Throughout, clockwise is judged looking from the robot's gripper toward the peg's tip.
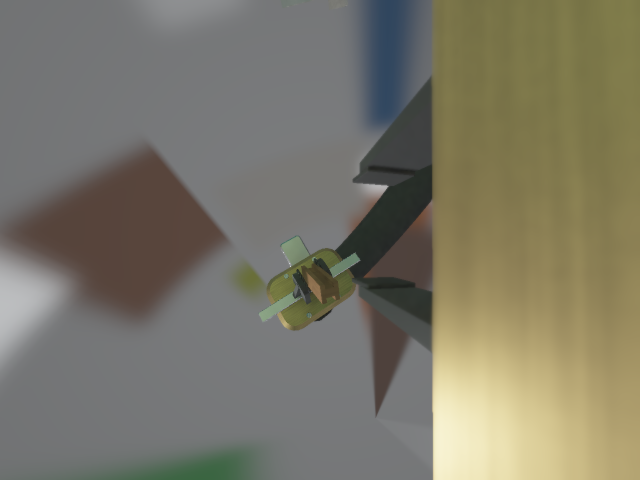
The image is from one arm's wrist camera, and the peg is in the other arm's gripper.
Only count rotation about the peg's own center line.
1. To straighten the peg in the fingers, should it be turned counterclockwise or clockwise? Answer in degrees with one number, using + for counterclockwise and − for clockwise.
-19
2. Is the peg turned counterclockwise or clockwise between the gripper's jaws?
counterclockwise
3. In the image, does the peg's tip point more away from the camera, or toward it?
toward
